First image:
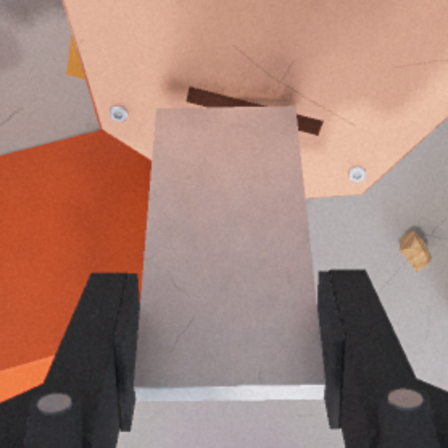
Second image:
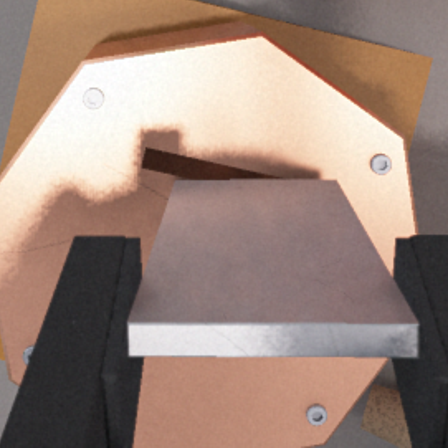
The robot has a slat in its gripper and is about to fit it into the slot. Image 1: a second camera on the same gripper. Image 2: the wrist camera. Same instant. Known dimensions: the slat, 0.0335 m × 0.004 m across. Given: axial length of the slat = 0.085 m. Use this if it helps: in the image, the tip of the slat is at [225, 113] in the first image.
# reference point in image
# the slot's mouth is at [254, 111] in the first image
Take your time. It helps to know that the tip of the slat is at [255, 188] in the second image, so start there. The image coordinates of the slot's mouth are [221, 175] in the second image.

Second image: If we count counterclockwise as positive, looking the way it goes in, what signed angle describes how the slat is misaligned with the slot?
14°
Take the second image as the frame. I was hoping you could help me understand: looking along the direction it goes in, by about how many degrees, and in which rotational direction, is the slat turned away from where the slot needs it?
14° counterclockwise
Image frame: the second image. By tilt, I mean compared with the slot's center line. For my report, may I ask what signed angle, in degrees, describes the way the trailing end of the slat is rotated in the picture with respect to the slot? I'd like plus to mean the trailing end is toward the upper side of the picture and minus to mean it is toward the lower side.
+2°
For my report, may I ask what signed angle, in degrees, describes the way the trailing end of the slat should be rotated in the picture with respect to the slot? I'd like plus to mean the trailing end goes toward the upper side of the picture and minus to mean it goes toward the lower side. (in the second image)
-2°
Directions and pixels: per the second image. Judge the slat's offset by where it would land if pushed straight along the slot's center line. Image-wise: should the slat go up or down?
Up
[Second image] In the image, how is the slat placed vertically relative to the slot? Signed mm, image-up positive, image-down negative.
-2 mm
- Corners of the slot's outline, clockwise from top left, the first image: [189, 86], [323, 120], [318, 135], [185, 101]
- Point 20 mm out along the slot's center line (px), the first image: [249, 159]
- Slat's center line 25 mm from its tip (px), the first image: [226, 178]
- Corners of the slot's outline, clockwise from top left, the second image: [145, 147], [301, 182], [296, 202], [140, 168]
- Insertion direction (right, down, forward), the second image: [-0.05, -0.08, 1.00]
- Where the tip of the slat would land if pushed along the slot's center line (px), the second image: [253, 183]
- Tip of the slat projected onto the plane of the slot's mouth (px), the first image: [227, 103]
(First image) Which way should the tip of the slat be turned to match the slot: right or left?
Right
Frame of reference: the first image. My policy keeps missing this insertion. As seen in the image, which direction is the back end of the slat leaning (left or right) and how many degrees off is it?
Right, 6 degrees
